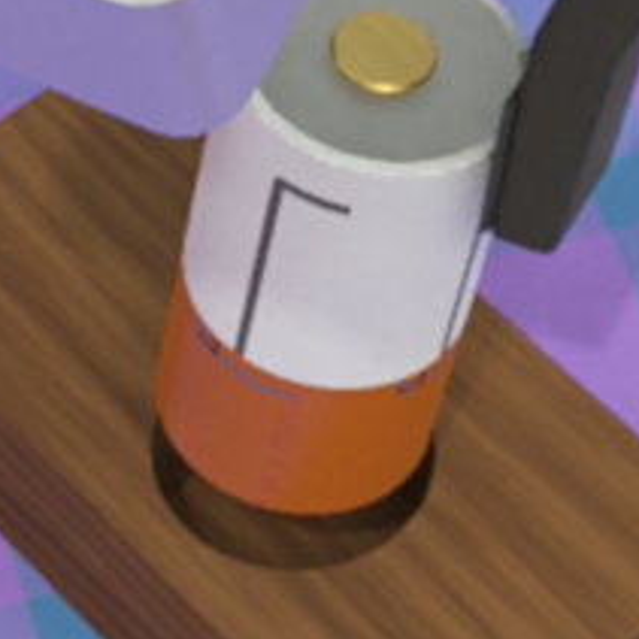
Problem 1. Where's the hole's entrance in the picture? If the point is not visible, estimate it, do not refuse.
(292, 449)
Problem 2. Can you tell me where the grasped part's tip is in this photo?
(293, 402)
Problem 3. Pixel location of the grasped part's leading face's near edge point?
(292, 514)
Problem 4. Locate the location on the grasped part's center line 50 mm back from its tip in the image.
(365, 124)
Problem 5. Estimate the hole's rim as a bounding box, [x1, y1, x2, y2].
[150, 334, 435, 570]
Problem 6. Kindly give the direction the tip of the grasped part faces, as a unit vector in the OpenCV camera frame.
[-0.08, 0.64, 0.76]
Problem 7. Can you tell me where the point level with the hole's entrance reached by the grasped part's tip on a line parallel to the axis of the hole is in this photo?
(292, 452)
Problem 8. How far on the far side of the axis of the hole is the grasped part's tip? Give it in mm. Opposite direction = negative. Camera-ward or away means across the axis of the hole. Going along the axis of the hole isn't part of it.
-0.4
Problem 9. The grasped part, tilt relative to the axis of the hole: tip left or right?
left
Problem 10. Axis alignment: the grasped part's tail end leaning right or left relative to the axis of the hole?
right
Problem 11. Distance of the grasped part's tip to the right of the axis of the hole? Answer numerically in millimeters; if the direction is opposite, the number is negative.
0.0
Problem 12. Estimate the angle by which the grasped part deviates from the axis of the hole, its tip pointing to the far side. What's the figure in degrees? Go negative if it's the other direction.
-3
